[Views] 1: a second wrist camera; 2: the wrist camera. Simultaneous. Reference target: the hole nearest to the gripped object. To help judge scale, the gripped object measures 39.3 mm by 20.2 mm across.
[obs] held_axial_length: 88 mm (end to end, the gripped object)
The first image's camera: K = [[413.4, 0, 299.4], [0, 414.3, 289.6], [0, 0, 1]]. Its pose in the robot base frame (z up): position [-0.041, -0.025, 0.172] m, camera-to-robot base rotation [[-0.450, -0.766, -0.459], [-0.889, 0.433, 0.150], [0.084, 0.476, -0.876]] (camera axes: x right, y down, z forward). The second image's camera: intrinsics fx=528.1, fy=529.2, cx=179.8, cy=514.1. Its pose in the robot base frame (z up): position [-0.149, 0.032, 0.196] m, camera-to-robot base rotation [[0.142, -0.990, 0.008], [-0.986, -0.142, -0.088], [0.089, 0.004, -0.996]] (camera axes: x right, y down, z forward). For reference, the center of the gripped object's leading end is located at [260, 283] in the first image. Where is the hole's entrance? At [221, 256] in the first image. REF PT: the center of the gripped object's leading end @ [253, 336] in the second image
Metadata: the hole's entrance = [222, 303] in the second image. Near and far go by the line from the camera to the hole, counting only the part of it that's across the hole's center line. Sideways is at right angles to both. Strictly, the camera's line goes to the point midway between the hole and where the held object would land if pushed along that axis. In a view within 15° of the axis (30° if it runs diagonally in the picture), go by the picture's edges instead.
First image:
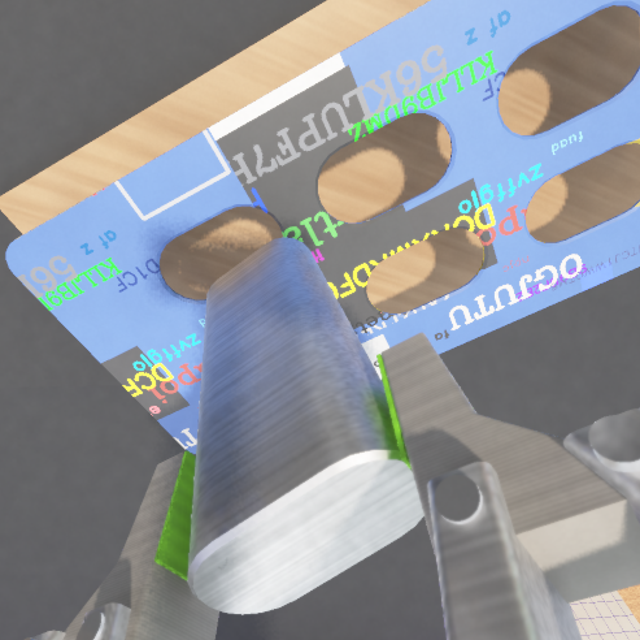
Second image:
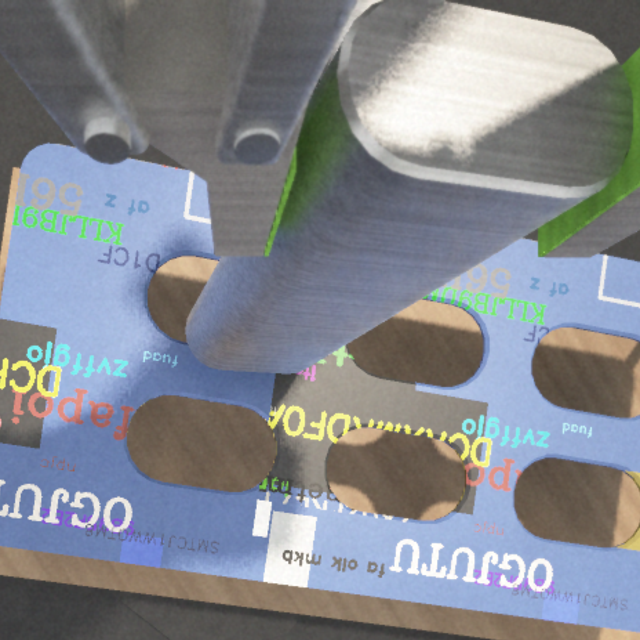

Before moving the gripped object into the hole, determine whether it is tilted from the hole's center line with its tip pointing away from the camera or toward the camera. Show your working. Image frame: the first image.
Tip at [260, 283]
50 mm back along its center line: [279, 376]
If it were straight, that would be at [260, 386]
The difference has a component of 9.9 px toward the camera
At about 3.5 px/mm, that's 9.9 / 3.5 = 2.8 mm
Its rear end leans asin(2.8 / 50) = 3° that way, so its tip points away from the camera
Final answer: away
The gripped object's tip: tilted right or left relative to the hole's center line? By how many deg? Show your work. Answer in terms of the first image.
Tip at [260, 283]
50 mm back along its center line: [279, 376]
If it were straight, that would be at [260, 386]
The difference has a component of 17.4 px right
At about 4.46 px/mm, that's 17.4 / 4.46 = 3.9 mm
Its rear end leans asin(3.9 / 50) = 4° that way, so its tip points left
Final answer: 4° left
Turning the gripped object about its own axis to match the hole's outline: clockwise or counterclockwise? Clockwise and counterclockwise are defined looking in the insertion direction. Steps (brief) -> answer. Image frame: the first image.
Across its tip, its midline runs from [216, 315] to [305, 250]
Matched to the hole, that would run from [211, 309] to [309, 256]
So it's rolled about 8° counterclockwise
Final answer: clockwise
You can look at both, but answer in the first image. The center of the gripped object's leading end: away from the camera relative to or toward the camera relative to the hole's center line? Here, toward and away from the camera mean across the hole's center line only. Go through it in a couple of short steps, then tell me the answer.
The first image: tip at [260, 283], hole at [221, 256]
The second image: tip at [253, 336], hole at [222, 303]
Let g be the gap along the axis, d the offset away from the first image's camera, and s the offset to the right in the first image
s ≈ 13.7 mm
In the first image it looks 5.8 mm out along the axis: 0.41 g + 0.9 d - 0.11 s = 5.8
In the second image it looks -4.2 mm out along the axis: 0.4 g - 0.86 d - 0.32 s = -4.2
Solving: g = 9.1 mm, d = 4.0 mm
Final answer: away
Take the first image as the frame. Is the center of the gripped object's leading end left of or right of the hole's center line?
right
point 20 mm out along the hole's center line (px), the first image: [215, 284]
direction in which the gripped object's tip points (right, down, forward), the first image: [-0.17, -0.43, 0.89]
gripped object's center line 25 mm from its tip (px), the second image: [288, 302]
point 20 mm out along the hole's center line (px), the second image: [236, 272]
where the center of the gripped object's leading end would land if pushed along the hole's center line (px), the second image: [247, 346]
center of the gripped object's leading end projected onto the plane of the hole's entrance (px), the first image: [260, 271]
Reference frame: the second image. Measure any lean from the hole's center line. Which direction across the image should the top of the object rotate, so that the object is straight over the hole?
Left
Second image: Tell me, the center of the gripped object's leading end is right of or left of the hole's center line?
right
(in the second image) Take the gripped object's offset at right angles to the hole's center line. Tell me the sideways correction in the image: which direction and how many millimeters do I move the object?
Left, 12.2 mm
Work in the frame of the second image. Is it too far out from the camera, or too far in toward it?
Too far in toward the camera, 7.4 mm.
